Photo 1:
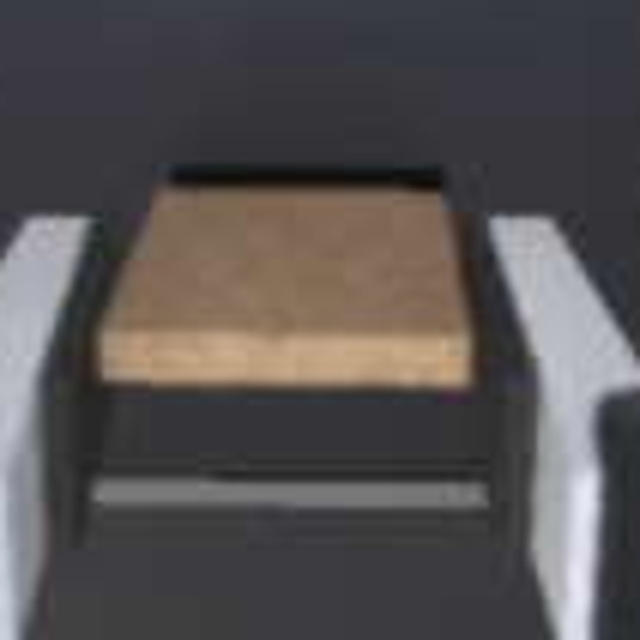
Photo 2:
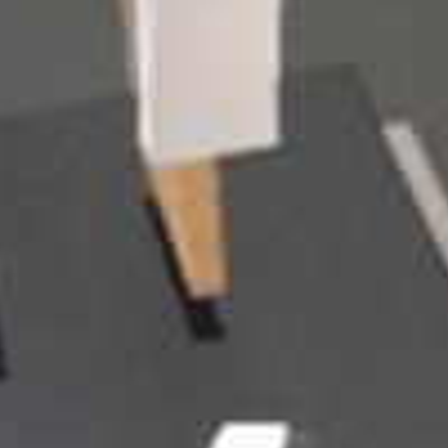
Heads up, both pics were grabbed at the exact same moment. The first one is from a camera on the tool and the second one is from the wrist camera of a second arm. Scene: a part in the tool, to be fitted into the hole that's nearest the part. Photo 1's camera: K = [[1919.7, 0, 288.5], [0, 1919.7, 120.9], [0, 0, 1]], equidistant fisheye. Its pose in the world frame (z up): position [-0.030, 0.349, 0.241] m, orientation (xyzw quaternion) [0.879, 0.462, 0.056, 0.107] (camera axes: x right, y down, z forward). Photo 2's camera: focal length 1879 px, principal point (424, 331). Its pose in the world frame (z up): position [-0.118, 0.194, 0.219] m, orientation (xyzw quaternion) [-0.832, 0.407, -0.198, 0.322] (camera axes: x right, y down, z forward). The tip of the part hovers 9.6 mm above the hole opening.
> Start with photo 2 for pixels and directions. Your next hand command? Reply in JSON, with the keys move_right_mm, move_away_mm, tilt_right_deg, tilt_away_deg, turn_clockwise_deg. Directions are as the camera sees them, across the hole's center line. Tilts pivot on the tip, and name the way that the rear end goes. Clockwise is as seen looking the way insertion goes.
{"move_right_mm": 0.2, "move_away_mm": 0.9, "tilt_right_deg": 2, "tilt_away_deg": 2, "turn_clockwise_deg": 1}
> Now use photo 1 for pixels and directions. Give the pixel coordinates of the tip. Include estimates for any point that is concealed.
(301, 209)
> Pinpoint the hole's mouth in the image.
(308, 187)
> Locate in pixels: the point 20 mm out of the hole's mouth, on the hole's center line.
(310, 243)
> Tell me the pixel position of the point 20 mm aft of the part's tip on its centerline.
(295, 260)
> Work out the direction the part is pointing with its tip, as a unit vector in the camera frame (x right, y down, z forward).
[0.03, -0.19, 0.98]
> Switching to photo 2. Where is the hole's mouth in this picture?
(183, 264)
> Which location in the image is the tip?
(180, 216)
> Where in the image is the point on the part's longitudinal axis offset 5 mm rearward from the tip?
(178, 189)
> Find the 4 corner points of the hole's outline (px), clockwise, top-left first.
(143, 196), (175, 191), (227, 337), (193, 343)
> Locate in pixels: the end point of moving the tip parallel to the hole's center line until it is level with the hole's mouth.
(182, 269)
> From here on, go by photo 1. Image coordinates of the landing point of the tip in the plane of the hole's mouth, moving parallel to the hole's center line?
(300, 184)
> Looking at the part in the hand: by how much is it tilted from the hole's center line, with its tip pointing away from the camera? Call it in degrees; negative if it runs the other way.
+3
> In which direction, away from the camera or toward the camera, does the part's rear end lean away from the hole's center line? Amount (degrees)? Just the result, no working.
3° toward
